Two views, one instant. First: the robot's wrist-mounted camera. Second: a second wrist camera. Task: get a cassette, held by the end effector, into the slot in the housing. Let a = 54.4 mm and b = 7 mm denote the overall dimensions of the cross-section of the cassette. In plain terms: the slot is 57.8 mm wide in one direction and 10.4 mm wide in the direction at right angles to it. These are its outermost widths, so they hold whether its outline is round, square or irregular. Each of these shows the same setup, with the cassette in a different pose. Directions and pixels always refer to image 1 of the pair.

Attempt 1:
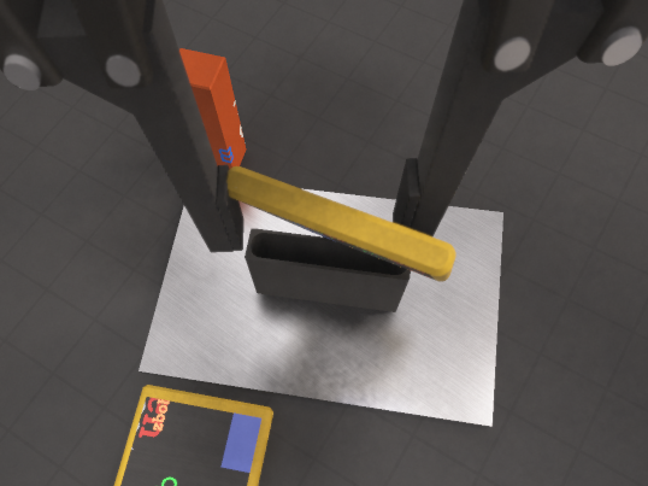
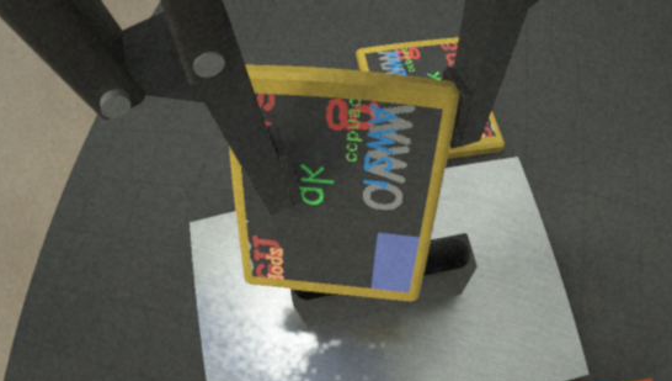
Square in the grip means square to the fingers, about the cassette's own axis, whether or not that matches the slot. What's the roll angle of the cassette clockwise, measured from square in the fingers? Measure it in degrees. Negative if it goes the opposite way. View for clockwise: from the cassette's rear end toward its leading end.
23.1
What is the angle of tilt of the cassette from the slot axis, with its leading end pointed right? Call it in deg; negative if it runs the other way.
11.9
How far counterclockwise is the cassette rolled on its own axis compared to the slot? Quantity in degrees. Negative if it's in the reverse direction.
-16.6
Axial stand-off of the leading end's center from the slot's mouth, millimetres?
2.6 mm

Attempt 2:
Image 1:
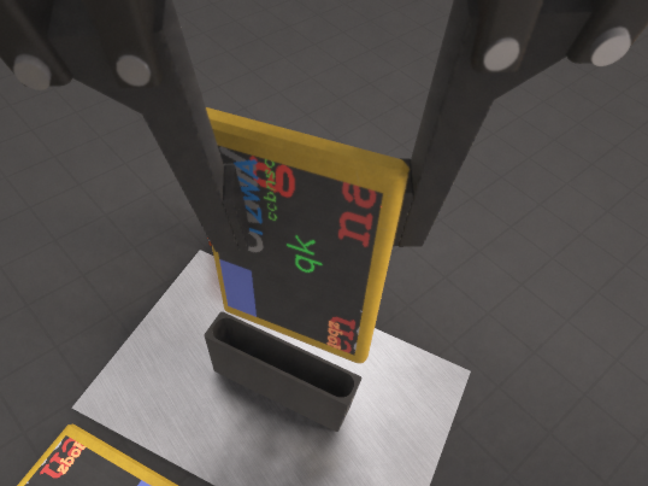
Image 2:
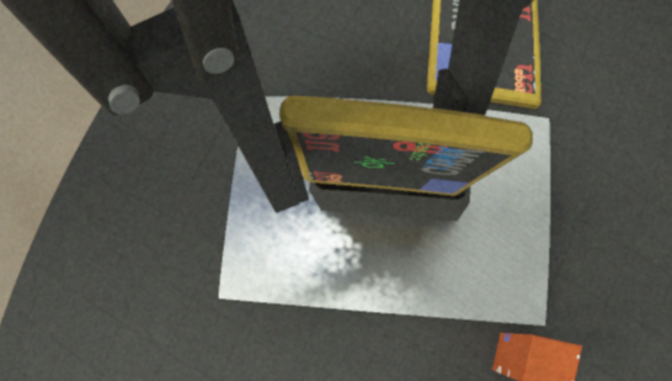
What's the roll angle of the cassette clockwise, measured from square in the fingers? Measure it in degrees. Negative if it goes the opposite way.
25.9
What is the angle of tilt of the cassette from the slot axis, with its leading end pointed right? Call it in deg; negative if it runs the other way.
2.8
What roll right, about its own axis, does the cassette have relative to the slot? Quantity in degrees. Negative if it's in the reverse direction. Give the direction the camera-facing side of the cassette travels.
0.2
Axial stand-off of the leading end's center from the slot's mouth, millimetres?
14.0 mm

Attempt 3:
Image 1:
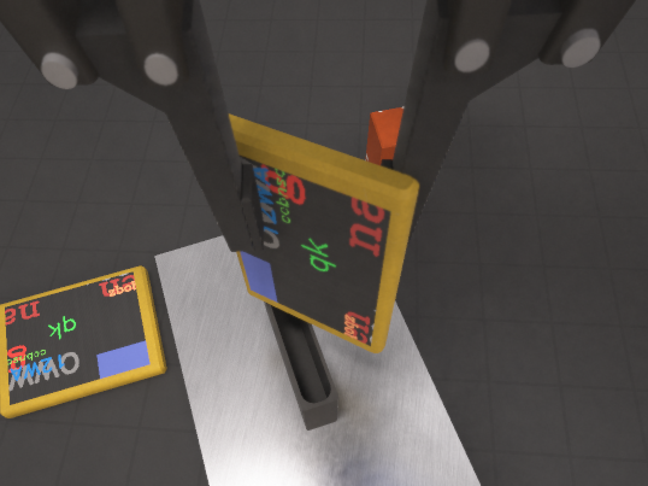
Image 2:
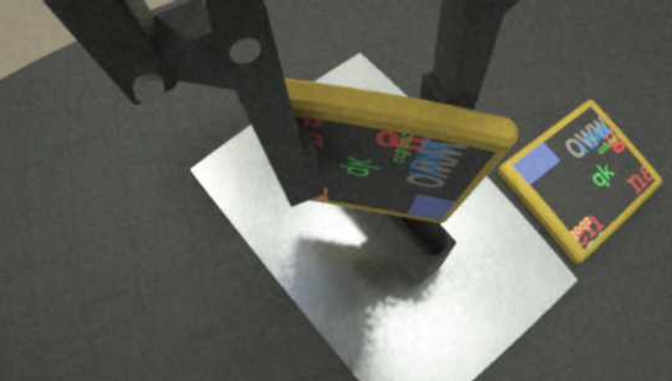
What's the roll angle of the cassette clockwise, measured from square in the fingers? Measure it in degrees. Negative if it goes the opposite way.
30.8
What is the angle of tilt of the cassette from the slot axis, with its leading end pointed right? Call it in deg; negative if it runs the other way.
0.0
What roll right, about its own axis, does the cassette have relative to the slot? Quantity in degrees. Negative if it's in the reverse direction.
41.4
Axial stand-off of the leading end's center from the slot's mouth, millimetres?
1.7 mm

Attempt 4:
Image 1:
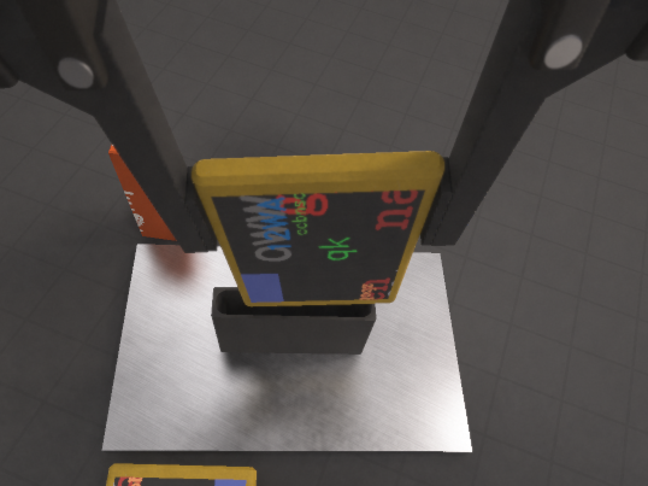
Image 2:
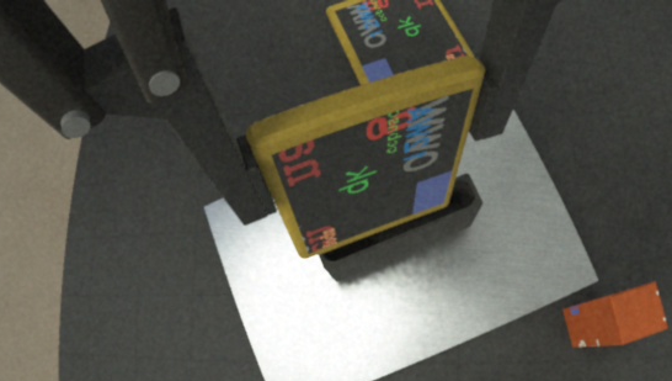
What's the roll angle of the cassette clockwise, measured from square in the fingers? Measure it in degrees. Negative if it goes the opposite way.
0.0
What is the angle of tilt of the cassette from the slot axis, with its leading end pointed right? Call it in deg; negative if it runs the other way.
4.9
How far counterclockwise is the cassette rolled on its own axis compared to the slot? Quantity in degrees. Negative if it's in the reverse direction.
0.0
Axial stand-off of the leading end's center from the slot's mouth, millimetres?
5.0 mm

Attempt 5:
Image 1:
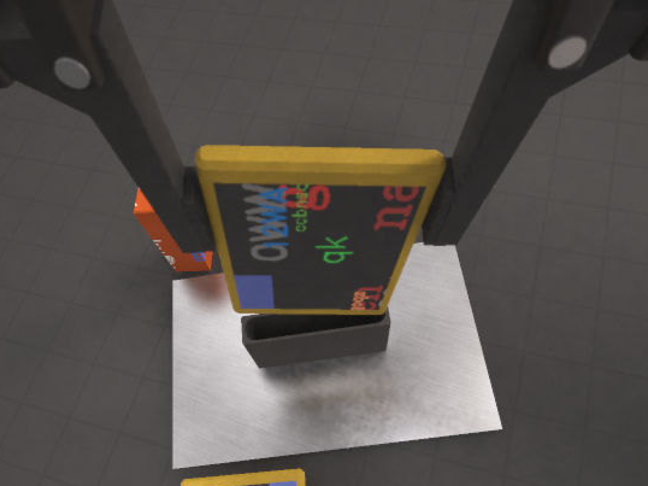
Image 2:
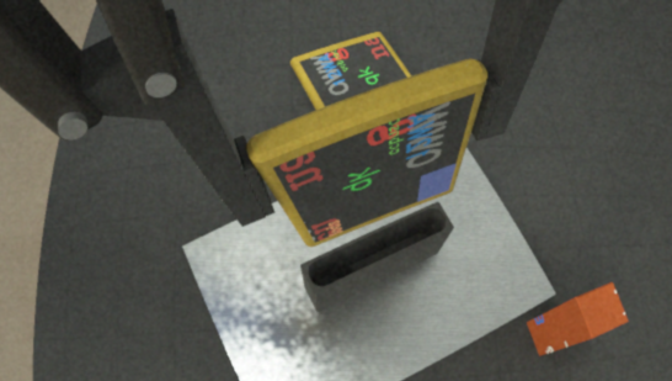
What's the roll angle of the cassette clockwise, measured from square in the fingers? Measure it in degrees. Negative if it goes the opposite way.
0.1
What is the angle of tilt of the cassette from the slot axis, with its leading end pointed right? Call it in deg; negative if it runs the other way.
-8.4
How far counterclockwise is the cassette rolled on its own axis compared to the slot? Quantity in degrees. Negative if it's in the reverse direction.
-5.6
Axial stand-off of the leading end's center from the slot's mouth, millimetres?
21.5 mm

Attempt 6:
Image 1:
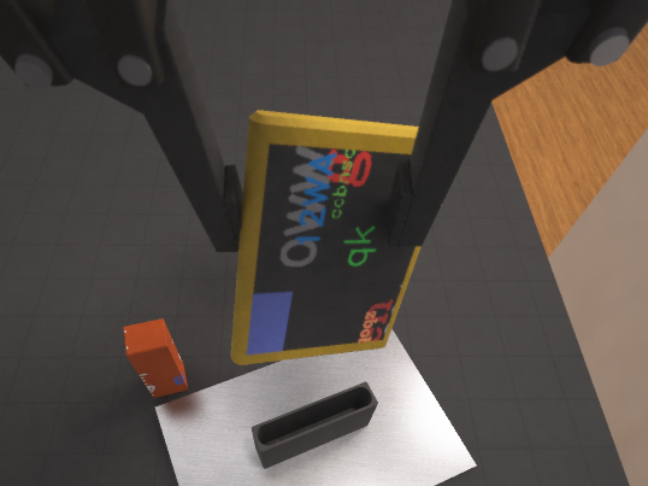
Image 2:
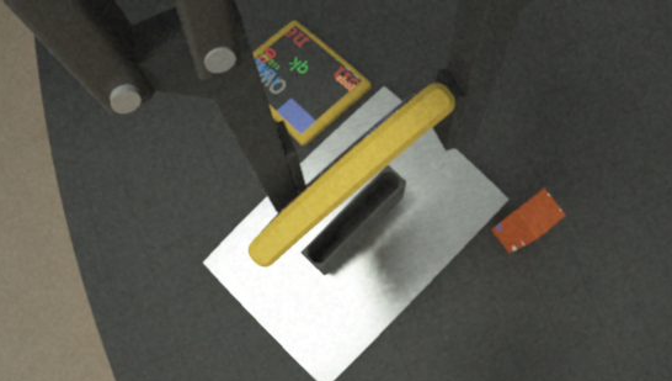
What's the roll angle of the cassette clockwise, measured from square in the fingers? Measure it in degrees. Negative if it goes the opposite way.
-22.2
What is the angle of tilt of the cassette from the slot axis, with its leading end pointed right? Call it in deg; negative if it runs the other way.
-4.8
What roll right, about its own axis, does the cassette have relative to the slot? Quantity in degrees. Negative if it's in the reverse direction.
-4.7
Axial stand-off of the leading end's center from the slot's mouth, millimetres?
68.6 mm
